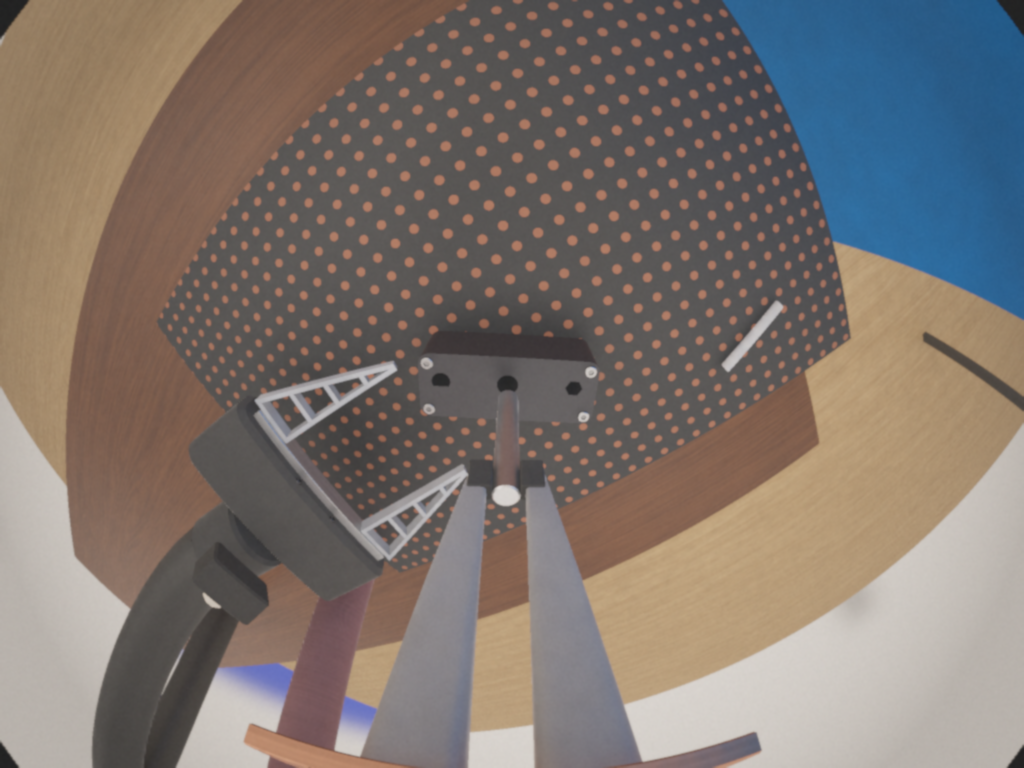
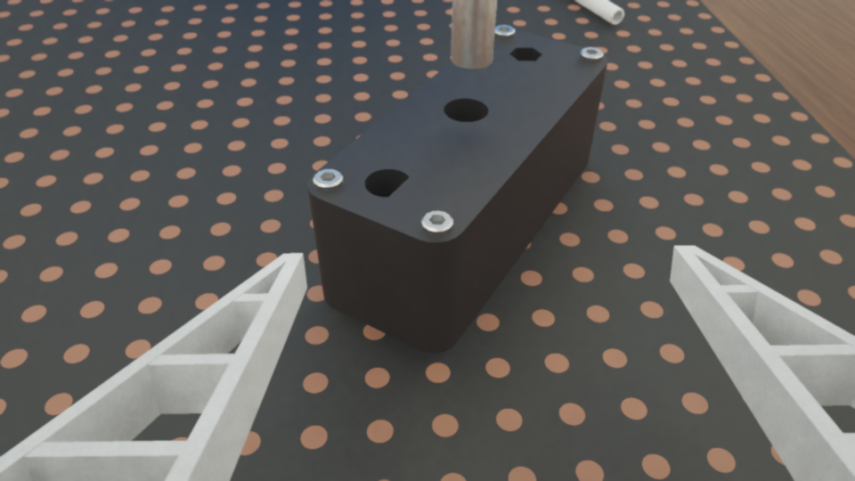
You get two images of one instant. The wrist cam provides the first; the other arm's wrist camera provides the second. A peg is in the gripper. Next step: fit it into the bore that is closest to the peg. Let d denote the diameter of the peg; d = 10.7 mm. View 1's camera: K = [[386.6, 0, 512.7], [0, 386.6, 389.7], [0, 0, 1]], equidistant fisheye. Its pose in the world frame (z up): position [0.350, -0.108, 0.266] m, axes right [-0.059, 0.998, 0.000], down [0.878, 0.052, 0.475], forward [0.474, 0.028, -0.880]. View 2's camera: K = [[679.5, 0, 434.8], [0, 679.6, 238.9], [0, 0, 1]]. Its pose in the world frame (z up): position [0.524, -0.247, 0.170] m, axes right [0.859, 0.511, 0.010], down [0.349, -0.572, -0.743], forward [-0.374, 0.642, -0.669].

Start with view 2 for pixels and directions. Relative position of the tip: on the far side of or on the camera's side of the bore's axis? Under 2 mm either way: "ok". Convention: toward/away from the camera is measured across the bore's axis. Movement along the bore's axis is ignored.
ok

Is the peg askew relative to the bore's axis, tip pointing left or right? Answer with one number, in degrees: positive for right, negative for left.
0.0

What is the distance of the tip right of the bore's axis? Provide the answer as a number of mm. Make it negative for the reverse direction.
0.9

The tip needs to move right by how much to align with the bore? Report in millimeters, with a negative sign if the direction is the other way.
-0.9
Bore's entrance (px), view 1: [507, 384]
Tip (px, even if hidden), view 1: [508, 398]
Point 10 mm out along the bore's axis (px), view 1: [507, 393]
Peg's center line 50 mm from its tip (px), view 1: [506, 457]
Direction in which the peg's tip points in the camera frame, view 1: [0.00, -0.48, 0.88]
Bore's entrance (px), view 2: [466, 110]
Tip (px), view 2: [471, 61]
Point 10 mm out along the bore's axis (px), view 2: [467, 76]
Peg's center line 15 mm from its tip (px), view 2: [474, 3]
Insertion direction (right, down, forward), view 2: [-0.01, 0.74, 0.67]
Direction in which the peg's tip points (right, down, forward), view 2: [-0.01, 0.74, 0.67]
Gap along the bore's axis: 14.3 mm
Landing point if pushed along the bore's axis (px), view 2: [469, 109]
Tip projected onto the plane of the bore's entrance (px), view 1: [508, 386]
